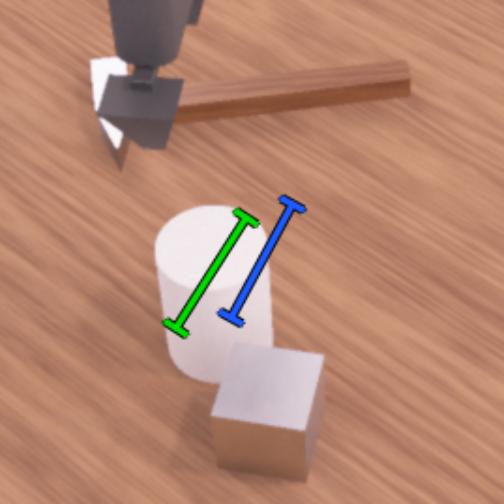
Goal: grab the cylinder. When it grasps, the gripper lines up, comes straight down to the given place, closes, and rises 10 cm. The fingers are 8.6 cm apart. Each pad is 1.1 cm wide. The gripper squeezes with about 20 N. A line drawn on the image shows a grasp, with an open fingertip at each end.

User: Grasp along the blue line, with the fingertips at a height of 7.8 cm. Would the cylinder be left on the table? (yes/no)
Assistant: yes
